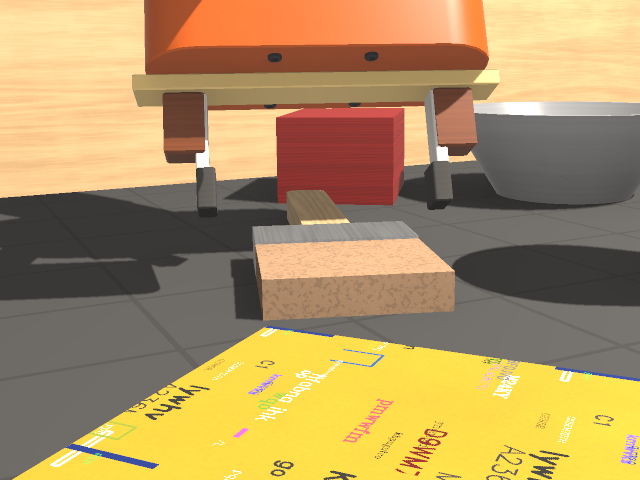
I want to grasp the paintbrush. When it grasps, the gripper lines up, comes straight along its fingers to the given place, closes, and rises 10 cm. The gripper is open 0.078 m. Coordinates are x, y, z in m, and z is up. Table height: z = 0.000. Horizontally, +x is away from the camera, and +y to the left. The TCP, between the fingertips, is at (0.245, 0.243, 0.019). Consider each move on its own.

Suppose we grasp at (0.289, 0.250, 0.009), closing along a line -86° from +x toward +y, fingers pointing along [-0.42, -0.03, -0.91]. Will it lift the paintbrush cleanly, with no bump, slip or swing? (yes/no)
yes

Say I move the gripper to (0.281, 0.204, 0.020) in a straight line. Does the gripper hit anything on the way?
No

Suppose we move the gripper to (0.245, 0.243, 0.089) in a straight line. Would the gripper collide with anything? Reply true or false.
false

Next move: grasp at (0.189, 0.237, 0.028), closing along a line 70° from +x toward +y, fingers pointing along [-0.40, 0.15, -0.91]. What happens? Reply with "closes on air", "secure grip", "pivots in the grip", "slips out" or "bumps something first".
closes on air

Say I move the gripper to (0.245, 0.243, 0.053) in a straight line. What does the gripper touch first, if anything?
Nothing

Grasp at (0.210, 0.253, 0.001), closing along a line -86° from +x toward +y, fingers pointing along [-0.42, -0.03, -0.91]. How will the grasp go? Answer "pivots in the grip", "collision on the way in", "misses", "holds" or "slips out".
collision on the way in
